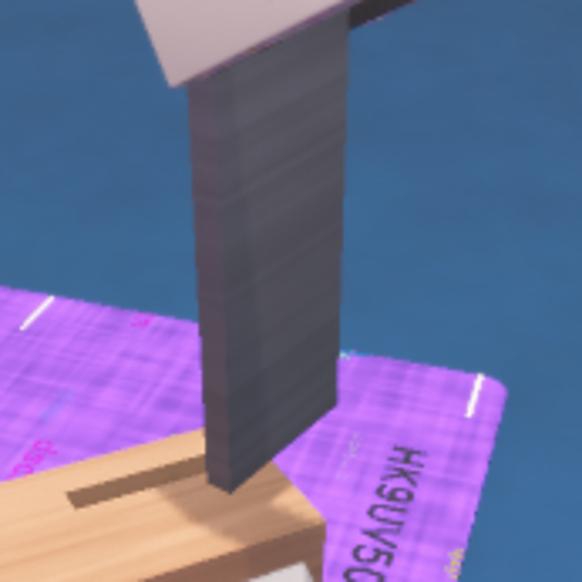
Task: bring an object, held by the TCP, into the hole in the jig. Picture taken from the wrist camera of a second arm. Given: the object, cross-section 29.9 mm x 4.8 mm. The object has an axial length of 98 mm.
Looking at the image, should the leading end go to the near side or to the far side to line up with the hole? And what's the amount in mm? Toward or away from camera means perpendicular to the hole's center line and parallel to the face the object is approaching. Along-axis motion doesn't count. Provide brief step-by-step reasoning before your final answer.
Leading end at (274, 443), hole at (153, 477)
Gap along the axis ≈ 9.7 mm
Pushed straight in, it lands at (272, 490)
Its miss has a component of 10.5 px to the near side
Scale that way ≈ 3.56 px/mm
Offset = 10.5 / 3.56 = 2.9 mm
Final answer: 2.9 mm to the far side
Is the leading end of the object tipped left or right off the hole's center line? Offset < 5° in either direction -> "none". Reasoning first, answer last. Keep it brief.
Leading end at (274, 443)
50 mm back along its center line: (272, 157)
If it were straight, that would be at (289, 154)
The difference has a component of 16.7 px left
At about 7.1 px/mm, that's 16.7 / 7.1 = 2.4 mm
Its tail end leans asin(2.4 / 50) = 3° that way, so its leading end points right
Final answer: none
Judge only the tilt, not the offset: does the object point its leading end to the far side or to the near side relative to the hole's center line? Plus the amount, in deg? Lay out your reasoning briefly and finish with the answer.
If it were straight, the object would be seen about 55° from end-on
It's seen about 53° from end-on
Its tail end leans 55 - 53 = 2° to the near side, so its leading end points to the far side
Final answer: 2° to the far side
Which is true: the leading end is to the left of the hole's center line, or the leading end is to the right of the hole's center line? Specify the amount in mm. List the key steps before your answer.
Leading end at (274, 443), hole at (153, 477)
Gap along the axis ≈ 9.7 mm
Pushed straight in, it lands at (272, 490)
Its miss has a component of 119.5 px right
Scale that way ≈ 5.87 px/mm
Offset = 119.5 / 5.87 = 20.4 mm
Final answer: 20.4 mm right
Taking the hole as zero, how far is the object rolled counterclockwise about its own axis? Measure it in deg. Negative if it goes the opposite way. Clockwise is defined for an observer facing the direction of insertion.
25
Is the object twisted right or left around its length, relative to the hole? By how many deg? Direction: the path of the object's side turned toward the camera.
25° right
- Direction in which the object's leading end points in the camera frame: [0.02, 0.80, 0.60]
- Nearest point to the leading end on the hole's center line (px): (152, 431)
